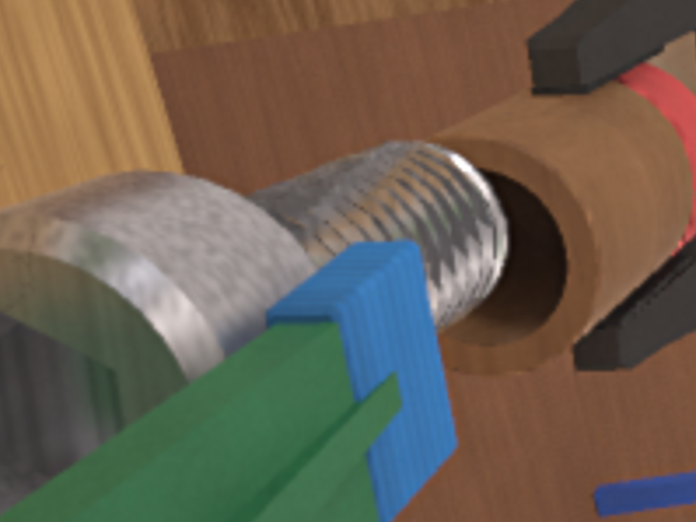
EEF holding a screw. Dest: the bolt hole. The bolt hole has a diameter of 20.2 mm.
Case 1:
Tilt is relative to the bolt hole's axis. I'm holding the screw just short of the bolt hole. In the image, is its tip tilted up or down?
Down
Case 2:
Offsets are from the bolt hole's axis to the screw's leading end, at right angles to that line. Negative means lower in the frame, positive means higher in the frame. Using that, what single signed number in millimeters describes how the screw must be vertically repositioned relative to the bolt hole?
-5.7 mm
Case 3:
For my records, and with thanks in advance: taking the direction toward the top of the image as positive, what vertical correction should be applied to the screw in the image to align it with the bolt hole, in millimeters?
-5.7 mm
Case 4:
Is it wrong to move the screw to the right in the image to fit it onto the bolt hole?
No
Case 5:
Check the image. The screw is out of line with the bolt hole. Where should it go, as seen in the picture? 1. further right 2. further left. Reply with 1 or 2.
1
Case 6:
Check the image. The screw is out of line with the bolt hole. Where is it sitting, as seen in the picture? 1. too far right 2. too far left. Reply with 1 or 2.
2
